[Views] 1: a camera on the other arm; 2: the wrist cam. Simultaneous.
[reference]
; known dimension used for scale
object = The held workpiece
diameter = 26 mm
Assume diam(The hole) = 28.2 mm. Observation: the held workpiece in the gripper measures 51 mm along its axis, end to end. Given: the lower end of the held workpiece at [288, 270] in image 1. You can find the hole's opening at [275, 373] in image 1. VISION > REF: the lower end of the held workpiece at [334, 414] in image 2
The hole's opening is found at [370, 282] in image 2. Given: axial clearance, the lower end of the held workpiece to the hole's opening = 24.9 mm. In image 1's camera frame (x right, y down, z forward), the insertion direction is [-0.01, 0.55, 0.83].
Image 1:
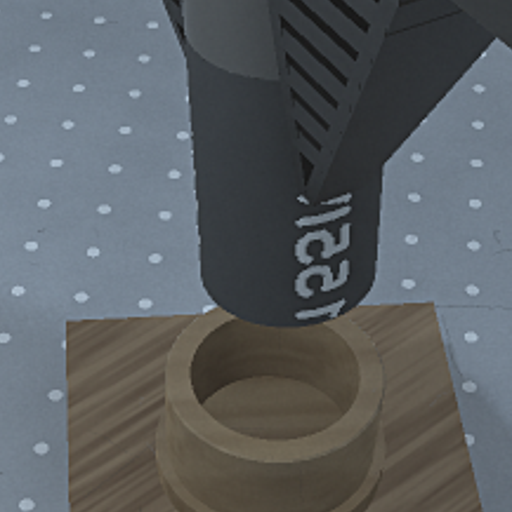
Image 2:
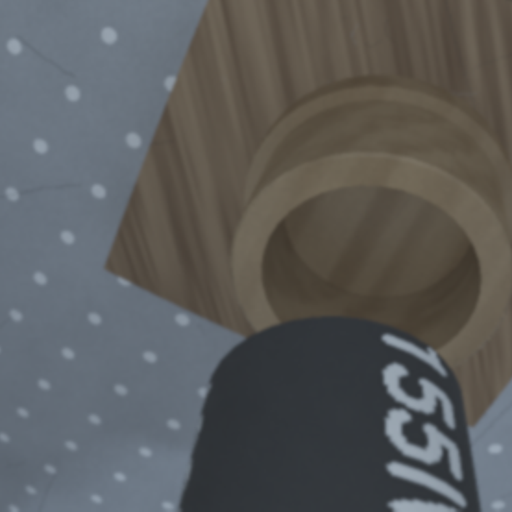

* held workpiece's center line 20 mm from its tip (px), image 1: [288, 155]
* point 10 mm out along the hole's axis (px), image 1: [278, 331]
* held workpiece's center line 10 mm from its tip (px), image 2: [331, 485]
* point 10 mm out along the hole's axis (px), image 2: [363, 329]
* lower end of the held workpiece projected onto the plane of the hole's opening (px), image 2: [357, 281]
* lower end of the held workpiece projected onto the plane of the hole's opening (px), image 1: [279, 380]
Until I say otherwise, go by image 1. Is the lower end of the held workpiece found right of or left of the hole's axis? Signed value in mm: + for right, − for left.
0.8
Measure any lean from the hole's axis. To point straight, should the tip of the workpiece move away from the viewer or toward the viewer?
away
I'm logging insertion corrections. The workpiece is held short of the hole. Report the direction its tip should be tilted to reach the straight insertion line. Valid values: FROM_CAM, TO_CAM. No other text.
FROM_CAM
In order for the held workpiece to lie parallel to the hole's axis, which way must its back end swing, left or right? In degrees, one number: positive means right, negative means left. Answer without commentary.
3.3
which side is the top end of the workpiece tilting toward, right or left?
left
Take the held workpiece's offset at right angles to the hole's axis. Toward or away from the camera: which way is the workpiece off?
Toward the camera
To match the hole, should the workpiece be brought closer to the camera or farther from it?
Farther
